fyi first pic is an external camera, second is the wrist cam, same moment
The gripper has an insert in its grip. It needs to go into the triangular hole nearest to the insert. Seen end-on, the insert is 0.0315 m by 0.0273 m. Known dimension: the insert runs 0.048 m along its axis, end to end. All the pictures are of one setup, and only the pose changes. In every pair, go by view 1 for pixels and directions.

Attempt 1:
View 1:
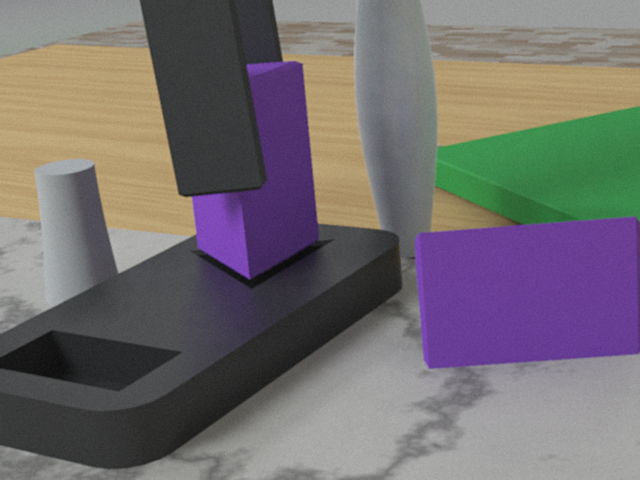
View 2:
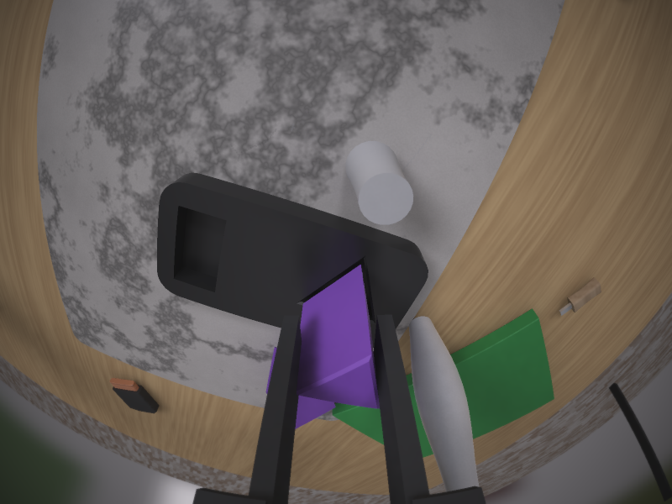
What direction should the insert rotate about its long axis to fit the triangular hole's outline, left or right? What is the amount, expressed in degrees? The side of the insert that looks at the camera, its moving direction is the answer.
0°
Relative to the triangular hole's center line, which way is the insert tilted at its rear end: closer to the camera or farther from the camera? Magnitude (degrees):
0°
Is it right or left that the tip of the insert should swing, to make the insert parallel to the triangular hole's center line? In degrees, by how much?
0°
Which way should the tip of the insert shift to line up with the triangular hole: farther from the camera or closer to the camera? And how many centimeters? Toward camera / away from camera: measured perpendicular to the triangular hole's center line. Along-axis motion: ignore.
Farther, 0.04 cm
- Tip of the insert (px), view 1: (256, 258)
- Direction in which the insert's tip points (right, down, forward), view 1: [0.09, 0.95, 0.31]

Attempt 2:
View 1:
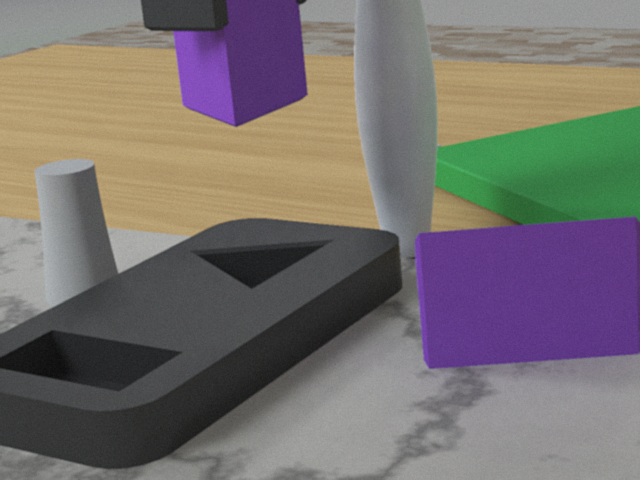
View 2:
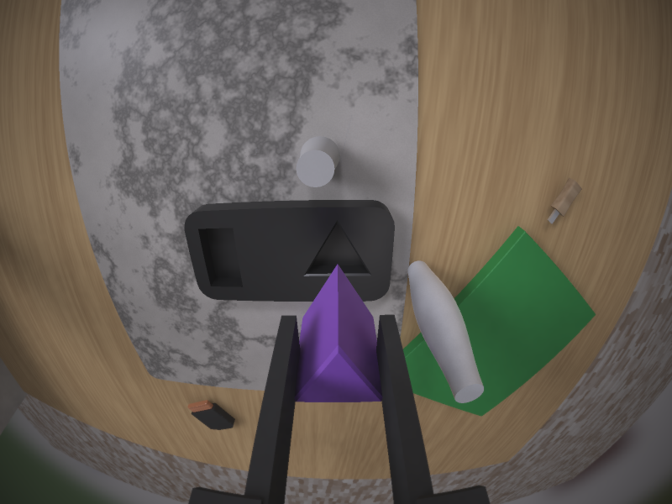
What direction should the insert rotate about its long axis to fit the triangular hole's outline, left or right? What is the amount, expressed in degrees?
0°
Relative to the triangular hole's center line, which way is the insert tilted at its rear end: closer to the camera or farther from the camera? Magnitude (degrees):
0°
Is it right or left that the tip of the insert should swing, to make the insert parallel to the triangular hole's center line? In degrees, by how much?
0°
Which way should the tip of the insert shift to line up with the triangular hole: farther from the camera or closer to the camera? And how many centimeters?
0.00 cm
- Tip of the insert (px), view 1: (242, 112)
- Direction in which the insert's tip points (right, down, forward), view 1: [0.09, 0.95, 0.31]

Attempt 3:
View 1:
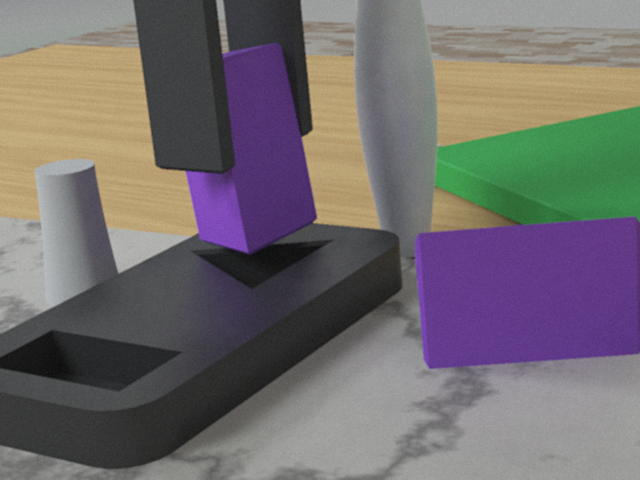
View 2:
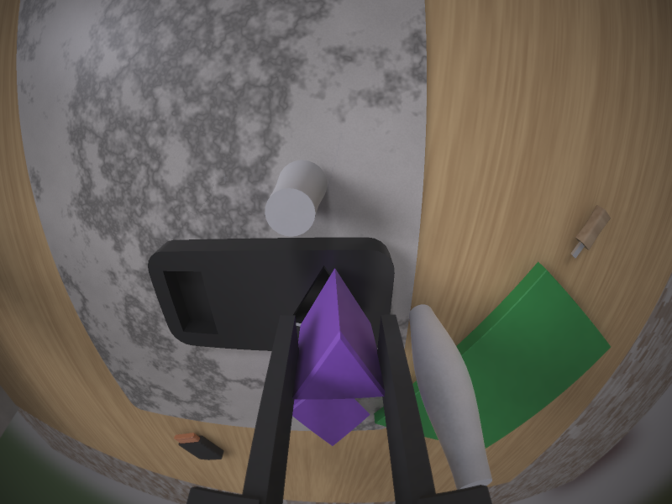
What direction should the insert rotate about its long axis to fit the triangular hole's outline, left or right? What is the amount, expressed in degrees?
0°
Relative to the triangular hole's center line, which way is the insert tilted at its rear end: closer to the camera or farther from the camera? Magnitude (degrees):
Farther, 6°
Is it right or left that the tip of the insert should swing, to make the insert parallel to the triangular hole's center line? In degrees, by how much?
Left, 5°
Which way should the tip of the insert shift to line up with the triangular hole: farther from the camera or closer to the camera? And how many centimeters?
Closer, 0.57 cm
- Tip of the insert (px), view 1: (256, 240)
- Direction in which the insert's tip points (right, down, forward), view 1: [0.19, 0.96, 0.21]
